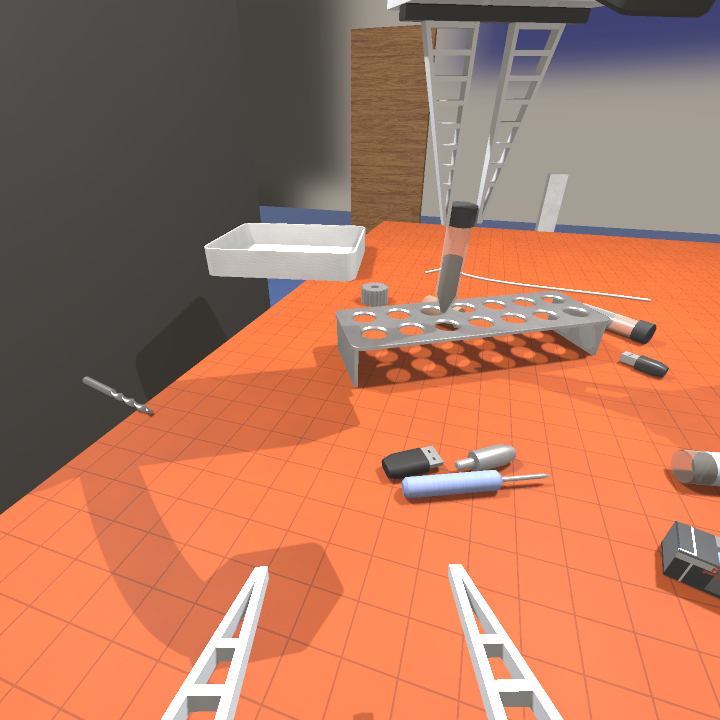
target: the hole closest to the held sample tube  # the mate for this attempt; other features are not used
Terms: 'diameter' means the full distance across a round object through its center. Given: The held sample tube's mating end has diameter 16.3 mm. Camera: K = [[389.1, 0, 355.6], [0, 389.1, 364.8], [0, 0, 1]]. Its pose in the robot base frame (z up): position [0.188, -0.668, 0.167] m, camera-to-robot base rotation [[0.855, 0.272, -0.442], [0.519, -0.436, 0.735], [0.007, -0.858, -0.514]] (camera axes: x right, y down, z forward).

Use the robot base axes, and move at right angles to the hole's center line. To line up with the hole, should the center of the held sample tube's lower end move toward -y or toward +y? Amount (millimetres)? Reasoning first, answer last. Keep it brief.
Move to the right ≈ 4.4 mm, along [0.96, 0.29, 0.00]
Move away from the viewer ≈ 3.7 mm, along [-0.29, 0.96, 0.00]
y: 4.4 × 0.29 + 3.7 × 0.96 = 4.8 mm
So: +y, 4.8 mm

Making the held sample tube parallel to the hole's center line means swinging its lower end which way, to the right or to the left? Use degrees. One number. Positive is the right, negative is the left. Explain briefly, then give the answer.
Lower end at (442, 312)
50 mm back along its center line: (454, 250)
If it were straight, that would be at (451, 247)
The difference has a component of 3.6 px to the right
At about 1.45 px/mm, that's 3.6 / 1.45 = 2.5 mm
Its top leans asin(2.5 / 50) = 3° that way, so its lower end points to the left
So: 3

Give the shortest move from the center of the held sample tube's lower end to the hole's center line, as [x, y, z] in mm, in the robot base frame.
[3.2, 4.8, 0.0]

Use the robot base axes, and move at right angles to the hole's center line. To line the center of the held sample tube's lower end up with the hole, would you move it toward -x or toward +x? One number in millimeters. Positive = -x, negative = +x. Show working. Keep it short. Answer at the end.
Move to the right ≈ 4.4 mm, along [0.96, 0.29, 0.00]
Move away from the viewer ≈ 3.7 mm, along [-0.29, 0.96, 0.00]
x: 4.4 × 0.96 + 3.7 × -0.29 = 3.2 mm
So: -3.2

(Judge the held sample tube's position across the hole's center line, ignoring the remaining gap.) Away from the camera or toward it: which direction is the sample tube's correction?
Away from the camera.

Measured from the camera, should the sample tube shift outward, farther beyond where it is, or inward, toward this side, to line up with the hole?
Outward

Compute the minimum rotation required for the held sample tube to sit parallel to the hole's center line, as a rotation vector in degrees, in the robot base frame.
[-4, -4, 0]

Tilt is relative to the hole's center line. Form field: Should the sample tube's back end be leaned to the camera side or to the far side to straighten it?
The back end should be leaned 6° to the far side.

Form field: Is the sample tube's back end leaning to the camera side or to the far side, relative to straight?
The back end leans 6° to the camera side.

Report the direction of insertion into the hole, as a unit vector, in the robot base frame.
[0.00, 0.00, -1.00]

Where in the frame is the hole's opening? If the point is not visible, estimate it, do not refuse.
(447, 324)

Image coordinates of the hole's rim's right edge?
(459, 326)

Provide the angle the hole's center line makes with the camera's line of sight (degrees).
66°

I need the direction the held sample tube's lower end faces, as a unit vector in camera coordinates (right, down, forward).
[-0.03, 0.80, 0.60]

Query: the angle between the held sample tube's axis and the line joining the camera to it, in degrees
62°

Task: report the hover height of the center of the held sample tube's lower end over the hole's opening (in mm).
11.6 mm

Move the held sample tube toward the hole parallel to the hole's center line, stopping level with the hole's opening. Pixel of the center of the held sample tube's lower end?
(441, 326)
